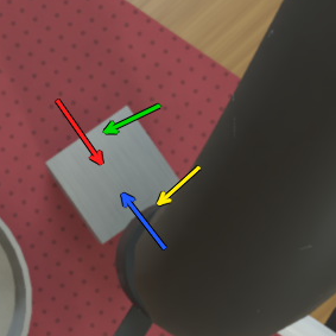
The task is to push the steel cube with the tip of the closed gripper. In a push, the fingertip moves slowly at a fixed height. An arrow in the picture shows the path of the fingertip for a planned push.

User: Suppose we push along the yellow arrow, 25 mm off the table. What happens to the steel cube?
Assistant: It slides, and turns clockwise by about 30° (seen from above).
